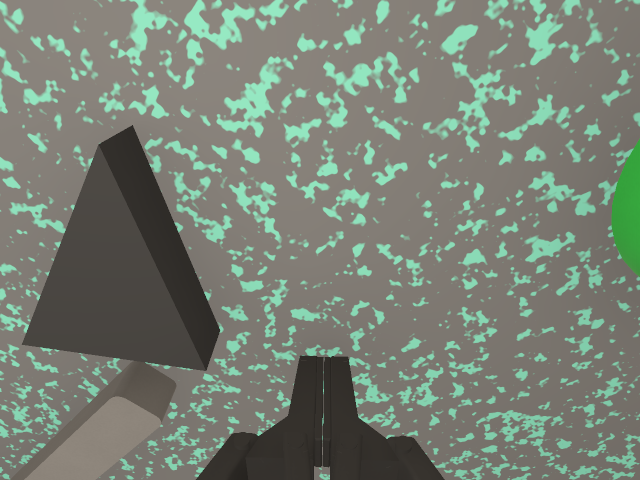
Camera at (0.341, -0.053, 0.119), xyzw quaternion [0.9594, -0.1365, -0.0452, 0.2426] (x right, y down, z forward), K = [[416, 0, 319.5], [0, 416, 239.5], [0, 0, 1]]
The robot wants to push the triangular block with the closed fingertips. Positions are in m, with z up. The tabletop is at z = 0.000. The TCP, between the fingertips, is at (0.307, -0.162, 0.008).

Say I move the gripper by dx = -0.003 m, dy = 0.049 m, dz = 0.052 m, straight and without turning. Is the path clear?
Yes

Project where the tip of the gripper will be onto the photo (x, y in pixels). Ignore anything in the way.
(240, 393)

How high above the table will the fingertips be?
0.060 m
